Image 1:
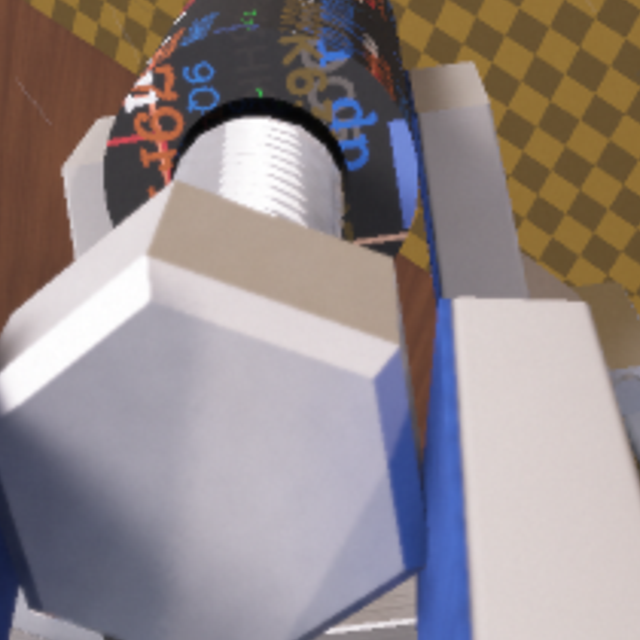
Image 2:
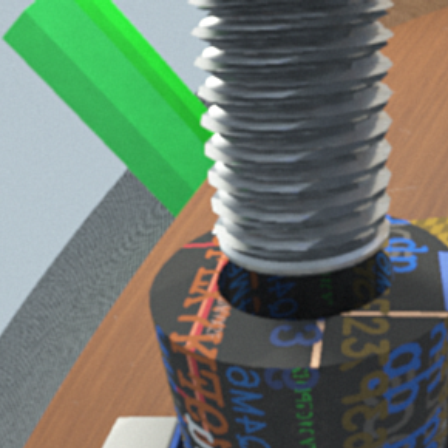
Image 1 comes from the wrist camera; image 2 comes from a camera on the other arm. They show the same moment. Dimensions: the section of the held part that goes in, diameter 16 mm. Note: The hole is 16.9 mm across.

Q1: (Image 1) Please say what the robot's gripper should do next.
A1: It's lined up and straight, so push it straight in.
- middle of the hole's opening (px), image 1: [259, 183]
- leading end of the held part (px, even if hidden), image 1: [257, 196]
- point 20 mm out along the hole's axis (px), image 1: [243, 262]
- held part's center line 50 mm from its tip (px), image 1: [201, 481]
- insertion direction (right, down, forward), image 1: [-0.01, -0.44, 0.90]
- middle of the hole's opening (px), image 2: [305, 271]
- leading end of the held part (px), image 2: [303, 236]
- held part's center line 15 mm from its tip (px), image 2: [295, 78]
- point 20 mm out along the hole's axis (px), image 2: [293, 64]
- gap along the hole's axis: 3.7 mm
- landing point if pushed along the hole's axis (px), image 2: [306, 271]
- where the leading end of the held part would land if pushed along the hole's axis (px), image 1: [260, 183]
